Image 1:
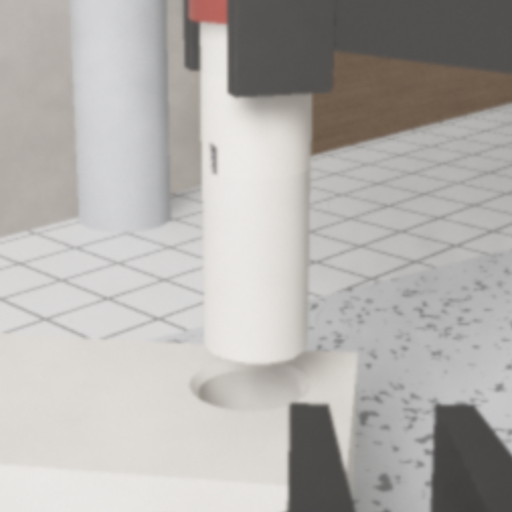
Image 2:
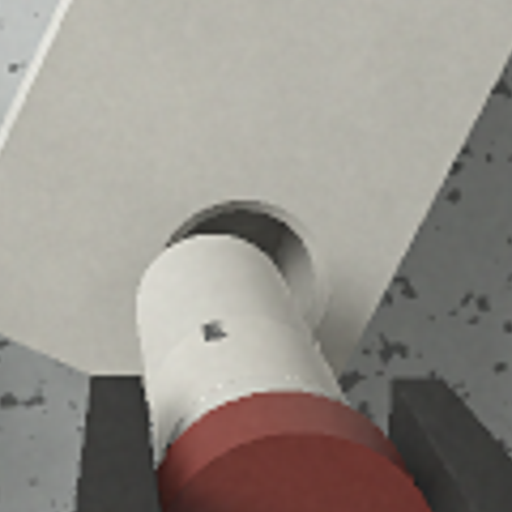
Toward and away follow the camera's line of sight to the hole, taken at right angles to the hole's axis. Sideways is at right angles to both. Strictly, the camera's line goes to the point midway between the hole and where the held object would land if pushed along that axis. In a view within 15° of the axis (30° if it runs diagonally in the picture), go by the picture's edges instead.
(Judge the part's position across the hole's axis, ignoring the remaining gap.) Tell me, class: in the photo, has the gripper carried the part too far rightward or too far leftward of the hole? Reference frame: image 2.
It has carried it too far leftward.

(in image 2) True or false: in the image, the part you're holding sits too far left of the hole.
True

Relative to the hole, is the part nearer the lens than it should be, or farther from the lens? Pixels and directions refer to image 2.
Nearer

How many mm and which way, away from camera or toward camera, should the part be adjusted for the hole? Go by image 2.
2 mm away from the camera.
